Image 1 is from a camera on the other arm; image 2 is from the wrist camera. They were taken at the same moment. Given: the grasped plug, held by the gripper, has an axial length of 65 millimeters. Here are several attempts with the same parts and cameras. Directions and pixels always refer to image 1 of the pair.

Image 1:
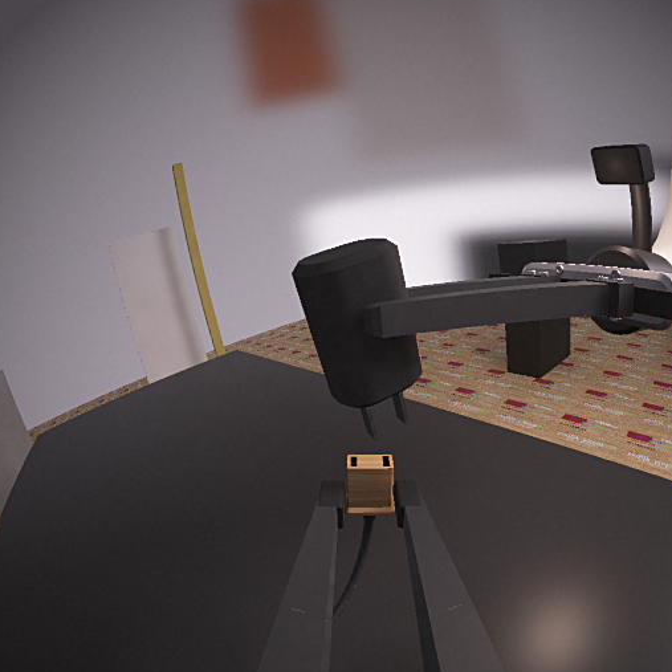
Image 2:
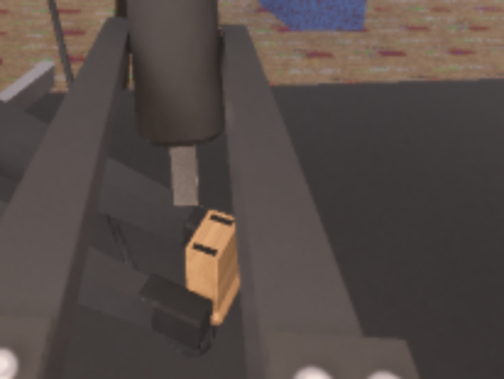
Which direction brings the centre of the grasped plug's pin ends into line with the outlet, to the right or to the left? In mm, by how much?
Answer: Left, 7 mm

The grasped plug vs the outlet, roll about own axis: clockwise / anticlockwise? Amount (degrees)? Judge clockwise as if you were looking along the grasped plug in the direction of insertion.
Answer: Anticlockwise, 24.7 degrees

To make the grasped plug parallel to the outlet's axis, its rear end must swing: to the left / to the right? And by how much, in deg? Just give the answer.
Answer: Right, 12.9 degrees
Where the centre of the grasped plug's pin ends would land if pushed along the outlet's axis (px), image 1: (386, 468)
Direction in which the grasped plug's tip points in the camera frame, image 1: [0.23, 0.81, 0.54]

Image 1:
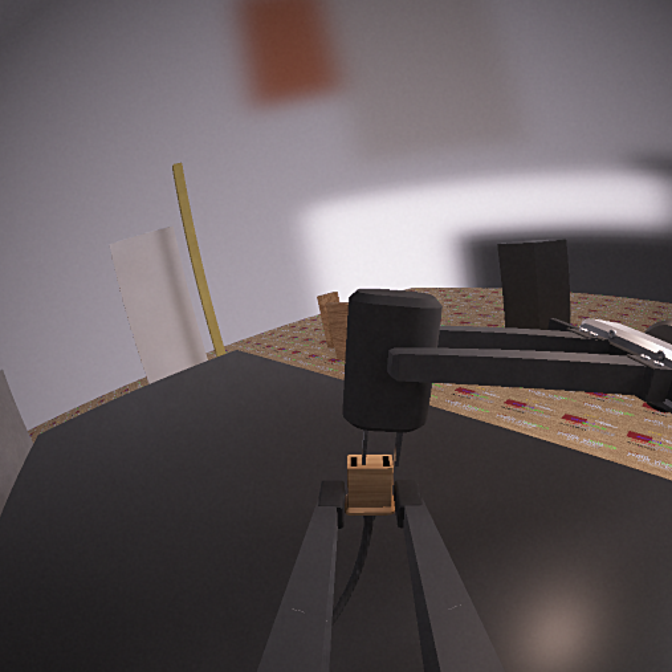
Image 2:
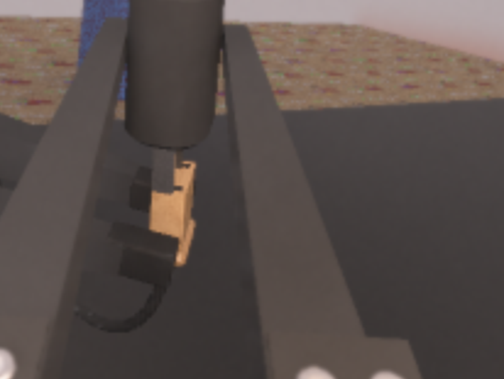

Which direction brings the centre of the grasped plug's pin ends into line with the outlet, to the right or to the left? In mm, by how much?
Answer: Left, 4 mm

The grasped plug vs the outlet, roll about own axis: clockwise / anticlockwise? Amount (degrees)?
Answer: Clockwise, 0.7 degrees

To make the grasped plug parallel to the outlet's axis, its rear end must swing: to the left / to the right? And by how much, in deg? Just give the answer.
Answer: Left, 3.8 degrees
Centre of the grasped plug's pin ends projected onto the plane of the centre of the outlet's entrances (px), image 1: (379, 463)
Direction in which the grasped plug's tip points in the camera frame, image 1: [-0.07, 0.91, 0.41]

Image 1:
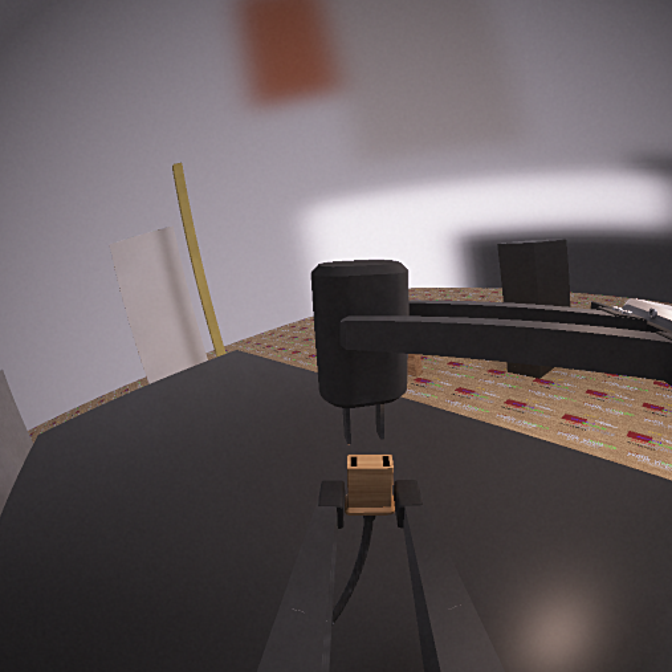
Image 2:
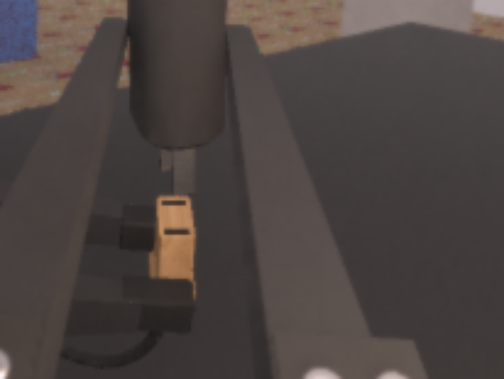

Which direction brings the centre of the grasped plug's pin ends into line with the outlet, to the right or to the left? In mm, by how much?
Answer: Right, 2 mm

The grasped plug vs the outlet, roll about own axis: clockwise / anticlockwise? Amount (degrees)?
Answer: Anticlockwise, 12.8 degrees

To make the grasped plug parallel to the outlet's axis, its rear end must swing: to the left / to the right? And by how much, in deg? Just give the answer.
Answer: Right, 1.3 degrees
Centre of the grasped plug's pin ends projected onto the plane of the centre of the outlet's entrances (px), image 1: (364, 461)
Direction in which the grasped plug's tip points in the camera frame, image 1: [0.02, 0.89, 0.46]
